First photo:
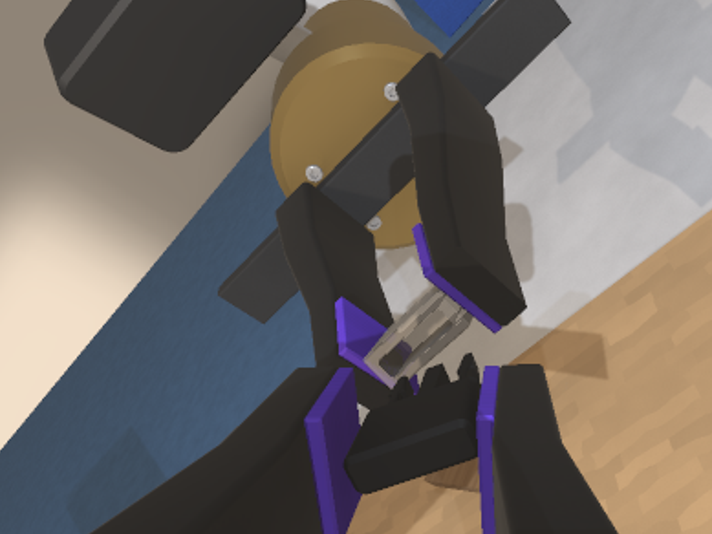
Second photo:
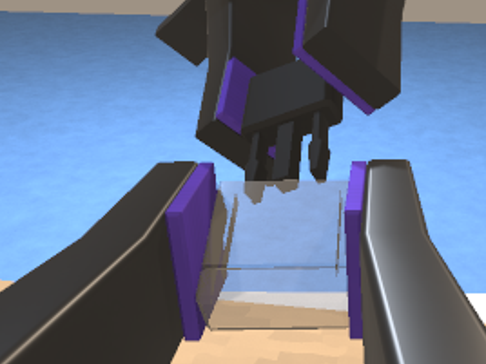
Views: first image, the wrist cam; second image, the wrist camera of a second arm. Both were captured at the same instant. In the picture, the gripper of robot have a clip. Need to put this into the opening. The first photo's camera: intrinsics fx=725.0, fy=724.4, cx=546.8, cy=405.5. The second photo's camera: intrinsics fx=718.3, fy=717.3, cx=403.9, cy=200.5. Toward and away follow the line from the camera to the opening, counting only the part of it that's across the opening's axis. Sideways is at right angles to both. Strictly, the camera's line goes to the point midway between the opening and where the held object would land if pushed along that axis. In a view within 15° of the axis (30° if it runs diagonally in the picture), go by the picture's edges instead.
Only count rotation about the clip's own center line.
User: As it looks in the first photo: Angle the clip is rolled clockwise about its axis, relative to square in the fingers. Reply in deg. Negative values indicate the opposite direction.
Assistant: -19
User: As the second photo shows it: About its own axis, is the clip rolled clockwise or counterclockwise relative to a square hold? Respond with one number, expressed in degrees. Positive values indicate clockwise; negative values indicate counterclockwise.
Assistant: 19
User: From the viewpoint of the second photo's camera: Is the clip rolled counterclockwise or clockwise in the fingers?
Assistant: Clockwise
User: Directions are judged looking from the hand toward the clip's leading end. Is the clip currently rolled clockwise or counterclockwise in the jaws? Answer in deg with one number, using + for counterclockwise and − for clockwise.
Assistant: 19
